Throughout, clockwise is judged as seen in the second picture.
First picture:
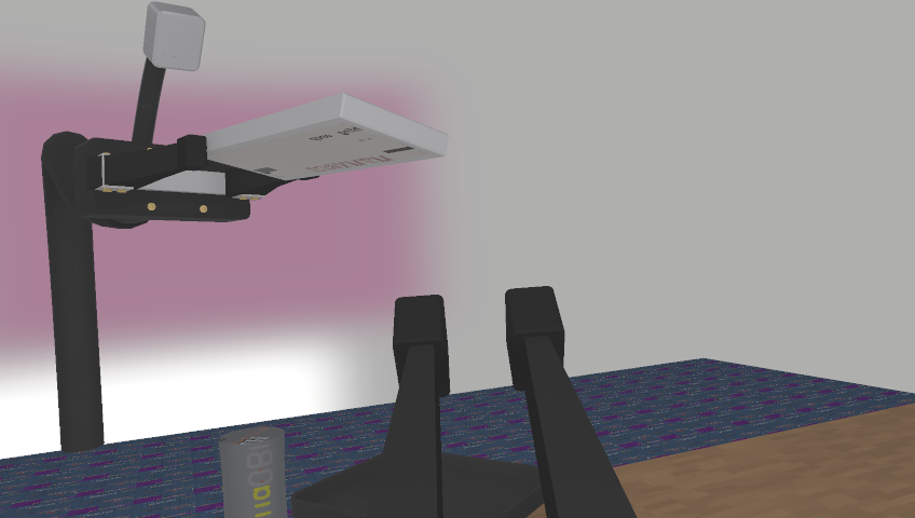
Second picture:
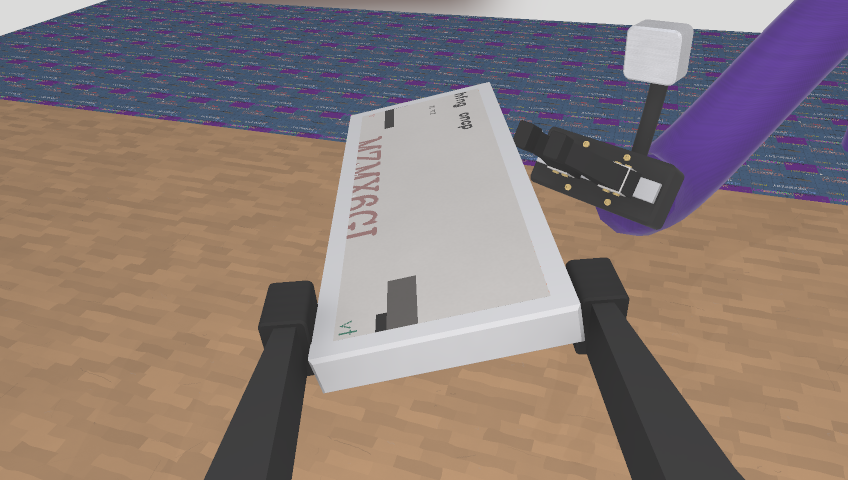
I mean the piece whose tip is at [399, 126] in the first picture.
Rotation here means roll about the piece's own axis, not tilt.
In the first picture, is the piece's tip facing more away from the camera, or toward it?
Toward
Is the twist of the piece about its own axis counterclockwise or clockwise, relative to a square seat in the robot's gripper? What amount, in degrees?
Counterclockwise, 9.6°
